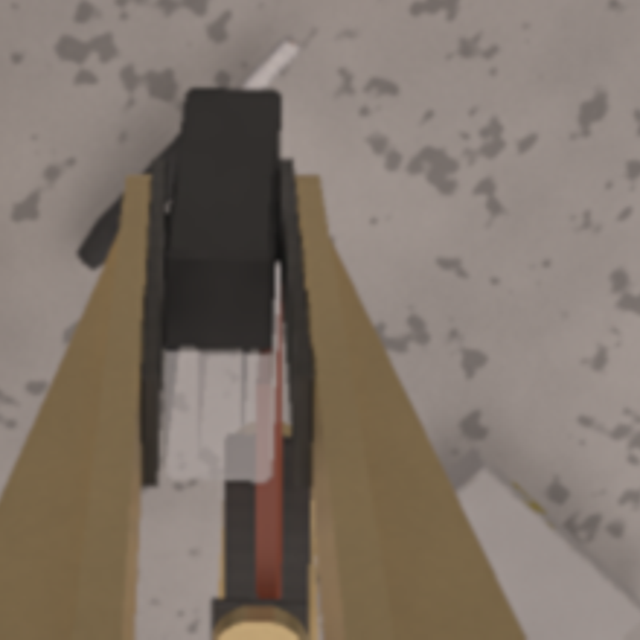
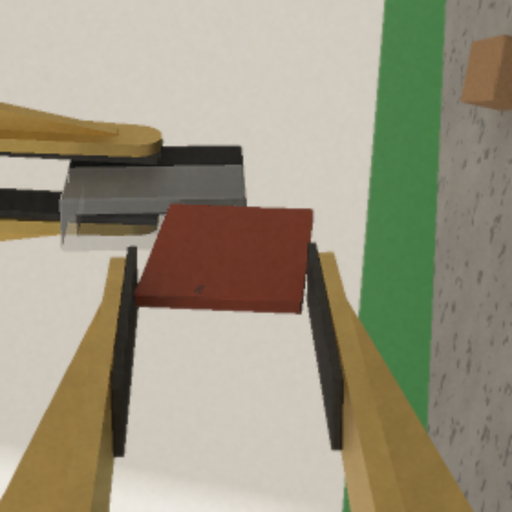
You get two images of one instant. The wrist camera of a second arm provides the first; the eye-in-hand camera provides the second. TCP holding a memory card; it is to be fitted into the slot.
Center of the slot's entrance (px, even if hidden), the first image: (226, 378)
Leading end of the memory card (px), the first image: (270, 328)
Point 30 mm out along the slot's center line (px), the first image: (225, 622)
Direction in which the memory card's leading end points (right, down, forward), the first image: [-0.01, -0.98, -0.21]
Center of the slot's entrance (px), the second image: (153, 224)
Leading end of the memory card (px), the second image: (241, 211)
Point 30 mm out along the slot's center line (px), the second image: (146, 313)
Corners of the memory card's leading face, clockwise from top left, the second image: (170, 203), (313, 208), (313, 220), (170, 214)
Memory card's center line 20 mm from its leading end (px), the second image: (227, 266)
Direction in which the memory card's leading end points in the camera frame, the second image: [0.10, -0.26, 0.96]
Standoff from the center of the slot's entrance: 4.1 mm
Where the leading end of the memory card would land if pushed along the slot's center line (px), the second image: (240, 201)
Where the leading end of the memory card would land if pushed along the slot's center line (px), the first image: (270, 295)
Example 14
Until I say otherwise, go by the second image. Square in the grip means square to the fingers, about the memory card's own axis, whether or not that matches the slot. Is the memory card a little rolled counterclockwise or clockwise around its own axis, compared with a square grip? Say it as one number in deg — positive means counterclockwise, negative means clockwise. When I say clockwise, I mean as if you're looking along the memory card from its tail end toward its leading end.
0
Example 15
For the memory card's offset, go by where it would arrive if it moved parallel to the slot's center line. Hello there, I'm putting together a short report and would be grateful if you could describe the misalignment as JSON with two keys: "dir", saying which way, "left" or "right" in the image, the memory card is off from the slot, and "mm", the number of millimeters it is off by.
{"dir": "right", "mm": 14.8}
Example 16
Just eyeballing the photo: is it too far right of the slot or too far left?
It's too far right.
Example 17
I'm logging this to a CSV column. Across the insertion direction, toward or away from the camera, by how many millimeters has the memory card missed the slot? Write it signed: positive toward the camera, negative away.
4.3
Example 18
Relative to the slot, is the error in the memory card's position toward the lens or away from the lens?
Toward the lens
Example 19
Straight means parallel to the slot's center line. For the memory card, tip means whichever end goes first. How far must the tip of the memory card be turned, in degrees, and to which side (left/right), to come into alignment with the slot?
8 degrees, left
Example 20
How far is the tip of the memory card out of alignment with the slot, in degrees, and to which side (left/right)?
8 degrees, right
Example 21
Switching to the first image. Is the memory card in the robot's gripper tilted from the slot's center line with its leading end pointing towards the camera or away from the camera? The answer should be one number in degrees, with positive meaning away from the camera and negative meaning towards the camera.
+8
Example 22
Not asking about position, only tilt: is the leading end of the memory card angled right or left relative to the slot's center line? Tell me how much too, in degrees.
0°
